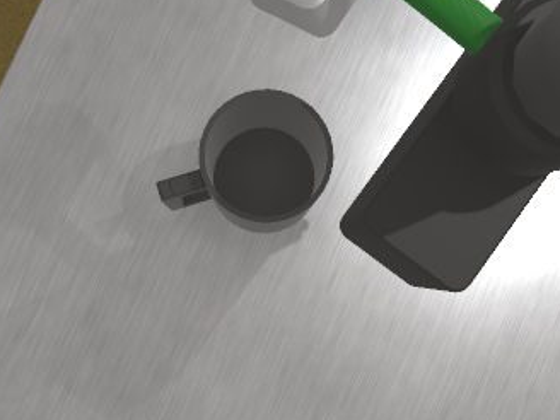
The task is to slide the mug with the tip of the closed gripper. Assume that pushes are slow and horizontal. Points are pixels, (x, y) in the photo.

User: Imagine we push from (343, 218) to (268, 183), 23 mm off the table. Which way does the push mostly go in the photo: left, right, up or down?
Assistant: left

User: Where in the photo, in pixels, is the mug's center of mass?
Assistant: (255, 172)

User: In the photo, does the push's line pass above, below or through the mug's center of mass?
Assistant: Through it

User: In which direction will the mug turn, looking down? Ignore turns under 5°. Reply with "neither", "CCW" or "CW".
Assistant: neither
